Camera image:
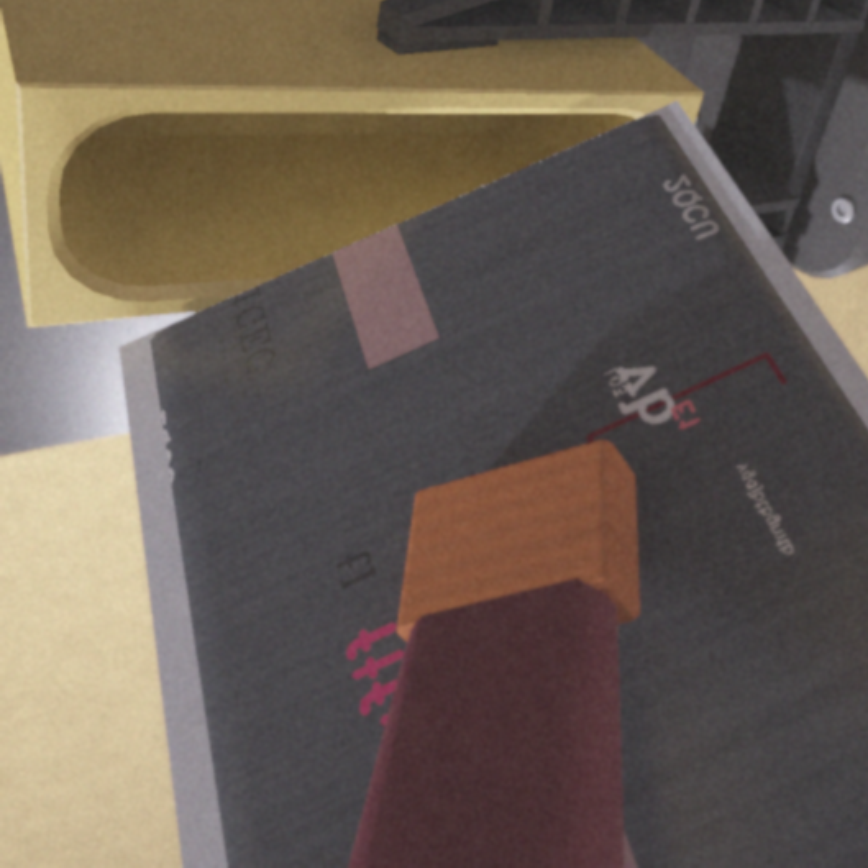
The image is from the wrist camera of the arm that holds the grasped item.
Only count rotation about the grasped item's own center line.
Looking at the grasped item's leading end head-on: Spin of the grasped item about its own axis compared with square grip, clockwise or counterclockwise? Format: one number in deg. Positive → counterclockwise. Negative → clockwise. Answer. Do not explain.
9
